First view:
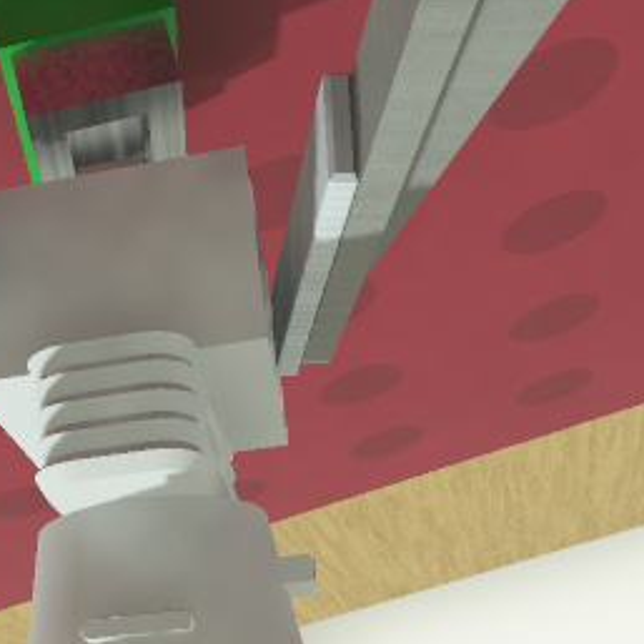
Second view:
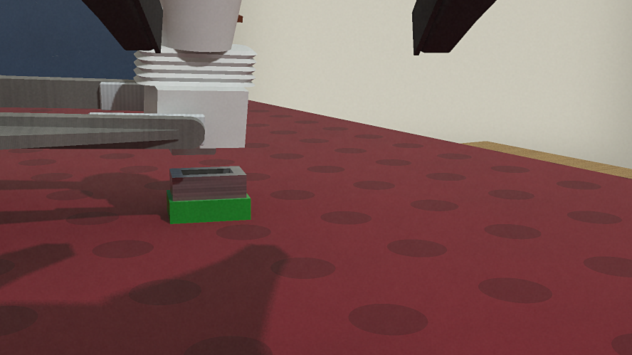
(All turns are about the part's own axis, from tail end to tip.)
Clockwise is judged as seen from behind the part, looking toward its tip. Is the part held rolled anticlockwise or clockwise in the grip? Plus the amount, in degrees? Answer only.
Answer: anticlockwise, 11.1 deg
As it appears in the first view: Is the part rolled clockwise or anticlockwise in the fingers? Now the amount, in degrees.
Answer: anticlockwise, 11.1 deg
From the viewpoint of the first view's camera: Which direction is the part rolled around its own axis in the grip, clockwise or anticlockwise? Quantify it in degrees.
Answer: anticlockwise, 11.1 deg
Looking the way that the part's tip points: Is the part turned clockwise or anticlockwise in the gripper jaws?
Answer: anticlockwise
